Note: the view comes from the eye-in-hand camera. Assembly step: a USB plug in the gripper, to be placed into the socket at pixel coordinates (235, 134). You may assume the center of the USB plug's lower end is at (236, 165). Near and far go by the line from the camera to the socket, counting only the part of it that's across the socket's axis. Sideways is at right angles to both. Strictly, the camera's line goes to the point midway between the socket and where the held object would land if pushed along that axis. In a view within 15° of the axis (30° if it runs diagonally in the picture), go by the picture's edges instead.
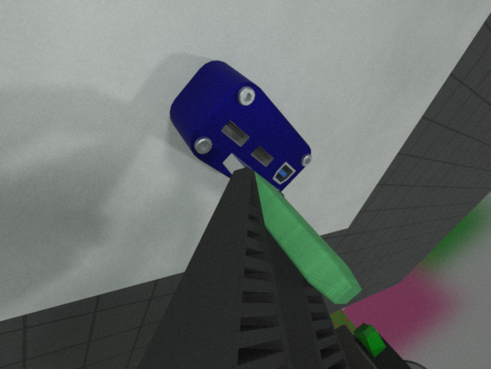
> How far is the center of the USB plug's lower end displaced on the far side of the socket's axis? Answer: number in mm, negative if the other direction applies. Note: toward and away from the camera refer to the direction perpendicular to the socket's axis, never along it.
+0.6
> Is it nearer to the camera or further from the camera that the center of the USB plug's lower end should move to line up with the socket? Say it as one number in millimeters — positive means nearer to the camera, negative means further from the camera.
+0.6
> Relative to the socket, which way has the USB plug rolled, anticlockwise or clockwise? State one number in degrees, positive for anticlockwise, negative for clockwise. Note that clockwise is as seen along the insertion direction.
-2
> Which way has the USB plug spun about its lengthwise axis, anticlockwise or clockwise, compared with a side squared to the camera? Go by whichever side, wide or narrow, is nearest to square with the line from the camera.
Anticlockwise
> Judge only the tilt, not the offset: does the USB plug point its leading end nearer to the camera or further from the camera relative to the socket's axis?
Nearer
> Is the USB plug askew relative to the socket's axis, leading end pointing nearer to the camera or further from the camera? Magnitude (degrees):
Nearer, 3°
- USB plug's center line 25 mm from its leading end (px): (279, 215)
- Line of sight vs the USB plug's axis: 49°
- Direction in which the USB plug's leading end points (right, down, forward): [-0.51, -0.61, 0.60]
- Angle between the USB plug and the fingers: 36°
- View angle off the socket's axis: 41°
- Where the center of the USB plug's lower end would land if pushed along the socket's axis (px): (222, 148)
